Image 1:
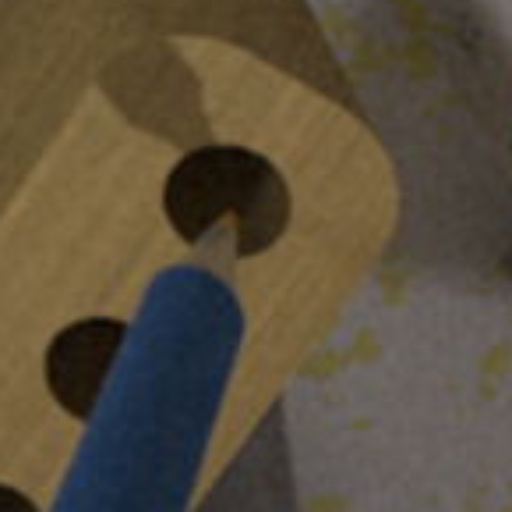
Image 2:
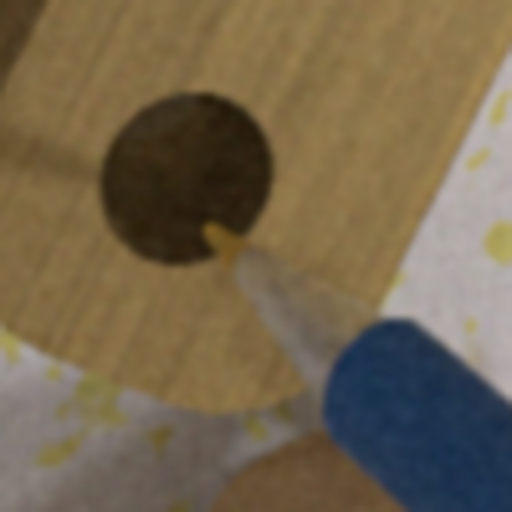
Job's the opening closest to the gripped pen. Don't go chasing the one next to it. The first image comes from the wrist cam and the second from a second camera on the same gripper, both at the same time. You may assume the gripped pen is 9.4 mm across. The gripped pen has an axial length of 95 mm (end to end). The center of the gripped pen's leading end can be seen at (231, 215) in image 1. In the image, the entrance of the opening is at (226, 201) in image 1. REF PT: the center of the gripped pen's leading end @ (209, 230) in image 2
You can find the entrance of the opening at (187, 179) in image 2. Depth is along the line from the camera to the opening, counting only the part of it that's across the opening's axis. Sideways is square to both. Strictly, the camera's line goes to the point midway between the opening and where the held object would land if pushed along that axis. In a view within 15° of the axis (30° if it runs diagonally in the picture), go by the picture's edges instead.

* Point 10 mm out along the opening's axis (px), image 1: (244, 253)
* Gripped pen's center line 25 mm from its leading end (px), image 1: (188, 327)

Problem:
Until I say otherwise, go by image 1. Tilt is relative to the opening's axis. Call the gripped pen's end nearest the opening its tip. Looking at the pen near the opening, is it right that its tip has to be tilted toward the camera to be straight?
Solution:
Yes

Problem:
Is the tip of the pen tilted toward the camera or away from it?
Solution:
away

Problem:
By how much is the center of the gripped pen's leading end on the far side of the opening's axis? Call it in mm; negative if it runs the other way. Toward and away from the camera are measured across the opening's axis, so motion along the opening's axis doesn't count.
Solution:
-1.6

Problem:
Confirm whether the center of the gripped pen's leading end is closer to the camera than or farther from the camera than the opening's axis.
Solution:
Closer
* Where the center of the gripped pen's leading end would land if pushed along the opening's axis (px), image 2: (194, 196)

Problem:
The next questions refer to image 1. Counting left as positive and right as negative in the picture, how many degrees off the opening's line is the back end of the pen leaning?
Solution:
17°

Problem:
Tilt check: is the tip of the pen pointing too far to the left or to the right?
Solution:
right
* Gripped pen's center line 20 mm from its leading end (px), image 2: (362, 368)
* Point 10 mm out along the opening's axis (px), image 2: (214, 241)
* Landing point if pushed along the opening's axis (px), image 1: (221, 188)
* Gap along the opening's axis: 5.3 mm
